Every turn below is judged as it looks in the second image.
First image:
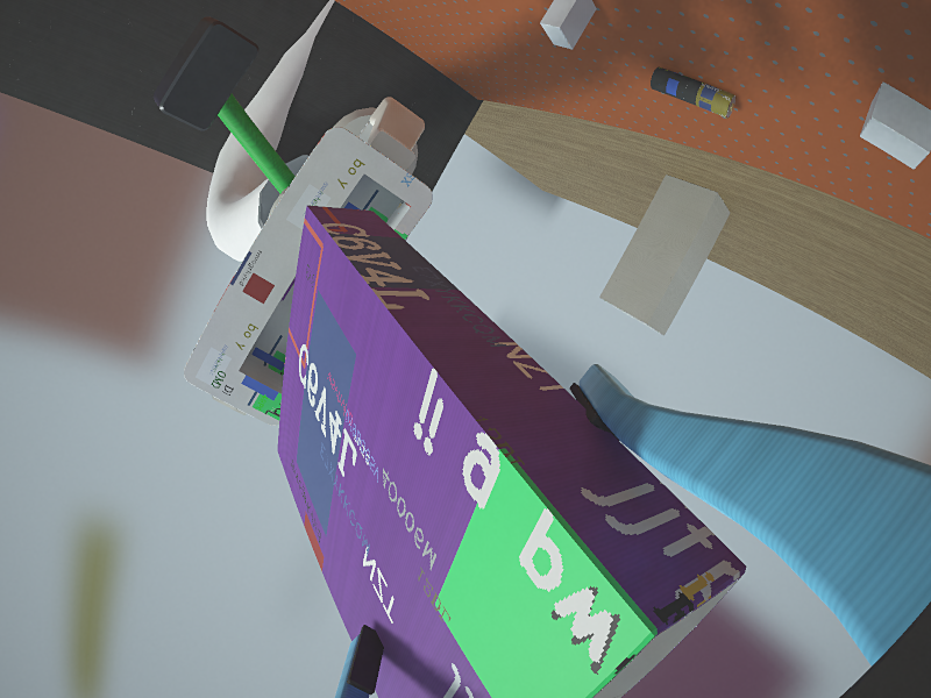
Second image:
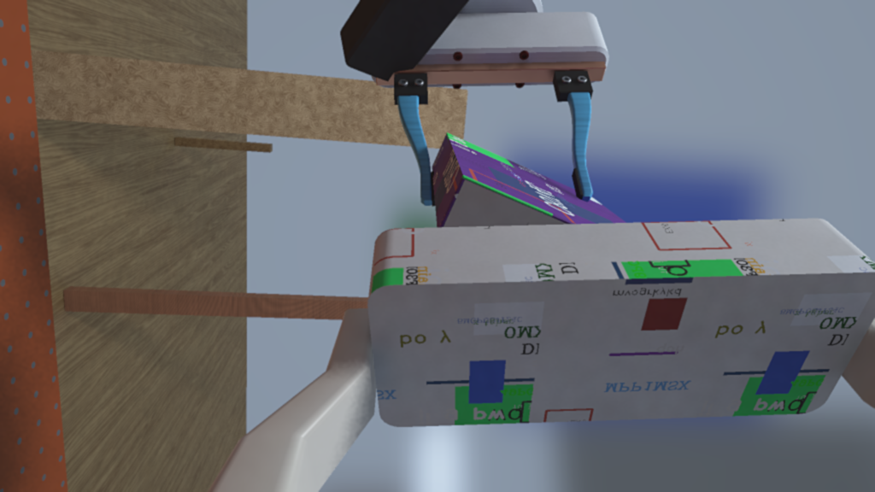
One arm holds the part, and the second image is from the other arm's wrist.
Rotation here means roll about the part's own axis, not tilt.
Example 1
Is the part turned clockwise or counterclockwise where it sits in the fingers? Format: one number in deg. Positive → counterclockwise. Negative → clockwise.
-24.8

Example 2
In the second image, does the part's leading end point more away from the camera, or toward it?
Toward
